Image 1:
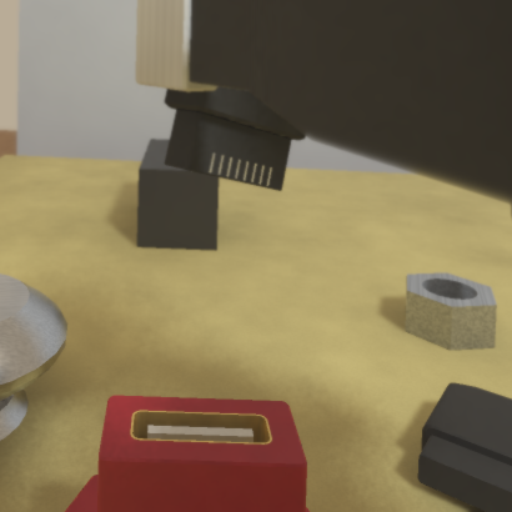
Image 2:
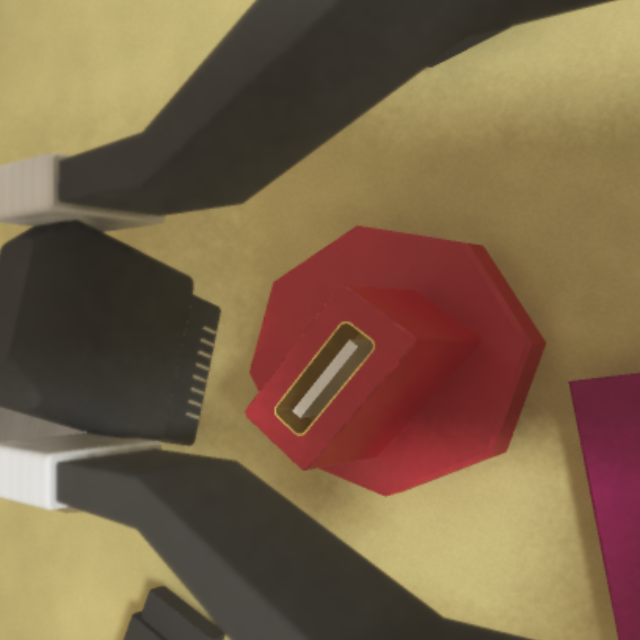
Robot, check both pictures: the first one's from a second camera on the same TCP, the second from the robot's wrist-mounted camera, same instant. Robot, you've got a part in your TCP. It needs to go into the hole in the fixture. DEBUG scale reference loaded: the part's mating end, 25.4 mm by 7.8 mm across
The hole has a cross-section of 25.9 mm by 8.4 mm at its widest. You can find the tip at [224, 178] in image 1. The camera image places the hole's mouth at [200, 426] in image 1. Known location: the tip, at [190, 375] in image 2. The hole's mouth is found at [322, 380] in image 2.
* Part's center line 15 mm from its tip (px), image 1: [240, 101]
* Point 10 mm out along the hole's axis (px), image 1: [201, 376]
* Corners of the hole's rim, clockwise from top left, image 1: [134, 411], [264, 416], [271, 443], [132, 438]
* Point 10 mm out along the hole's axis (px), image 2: [297, 381]
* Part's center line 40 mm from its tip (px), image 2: [24, 309]
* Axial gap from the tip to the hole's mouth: 48.5 mm
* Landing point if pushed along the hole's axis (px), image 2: [331, 368]
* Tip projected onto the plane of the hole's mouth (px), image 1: [217, 427]

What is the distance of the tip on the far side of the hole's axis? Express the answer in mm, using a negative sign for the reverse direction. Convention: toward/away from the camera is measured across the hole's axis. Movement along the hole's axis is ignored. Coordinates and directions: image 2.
-2.3

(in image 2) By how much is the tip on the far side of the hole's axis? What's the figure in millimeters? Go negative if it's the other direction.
-2.3

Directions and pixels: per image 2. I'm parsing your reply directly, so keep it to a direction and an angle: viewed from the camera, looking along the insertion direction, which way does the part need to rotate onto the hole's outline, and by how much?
clockwise 37°

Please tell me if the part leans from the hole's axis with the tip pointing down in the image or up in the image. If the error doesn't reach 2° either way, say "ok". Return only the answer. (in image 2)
Down

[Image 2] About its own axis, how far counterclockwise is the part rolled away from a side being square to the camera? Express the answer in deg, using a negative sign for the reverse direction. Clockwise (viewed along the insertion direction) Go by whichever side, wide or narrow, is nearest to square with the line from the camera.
15

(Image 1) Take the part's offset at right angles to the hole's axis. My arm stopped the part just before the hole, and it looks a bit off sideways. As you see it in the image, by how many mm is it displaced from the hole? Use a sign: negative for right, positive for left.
-3.3 mm
